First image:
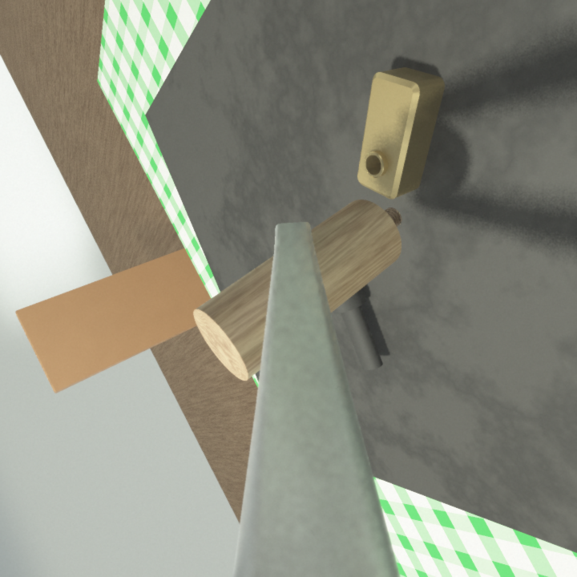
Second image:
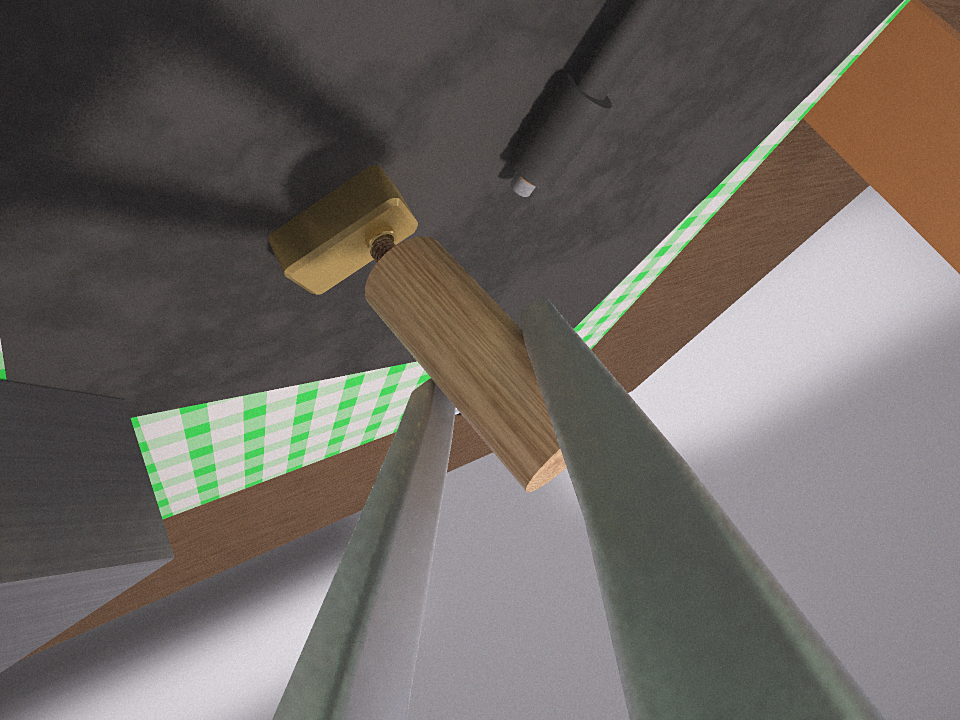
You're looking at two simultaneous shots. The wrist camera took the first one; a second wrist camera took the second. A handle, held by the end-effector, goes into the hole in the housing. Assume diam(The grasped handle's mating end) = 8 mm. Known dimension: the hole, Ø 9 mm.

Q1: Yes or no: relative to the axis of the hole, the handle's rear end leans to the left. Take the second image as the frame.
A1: no
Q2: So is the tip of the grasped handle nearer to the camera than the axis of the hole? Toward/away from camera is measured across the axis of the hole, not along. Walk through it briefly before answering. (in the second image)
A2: The second image: leading end at (380, 247), hole at (383, 242)
The first image: leading end at (393, 216), hole at (373, 165)
Let g be the gap along the axis, d the offset away from the second image's camera, and s the offset to the right in the second image
s ≈ -1.4 mm
In the second image it looks 0.9 mm out along the axis: 0.82 g + 0.57 d = 0.9
In the first image it looks 20.7 mm across the axis (down is positive): -0.68 d + 0.73 s = 20.7
Solving: g = 23.3 mm, d = -31.9 mm
Answer: yes
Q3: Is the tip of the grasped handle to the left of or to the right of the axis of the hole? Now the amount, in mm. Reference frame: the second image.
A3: left, 1.4 mm
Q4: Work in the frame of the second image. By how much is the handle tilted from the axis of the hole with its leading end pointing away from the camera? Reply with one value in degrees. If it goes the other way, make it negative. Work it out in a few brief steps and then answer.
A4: If it were straight, the handle would be seen about 56° from end-on
It's seen about 52° from end-on
Its rear end leans 56 - 52 = 4° nearer to the camera, so its leading end points further from the camera
Answer: 4
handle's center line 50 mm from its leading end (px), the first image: (299, 286)
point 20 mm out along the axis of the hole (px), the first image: (341, 176)
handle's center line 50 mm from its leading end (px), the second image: (483, 361)
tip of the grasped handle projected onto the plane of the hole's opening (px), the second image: (350, 193)
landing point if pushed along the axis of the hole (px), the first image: (430, 199)
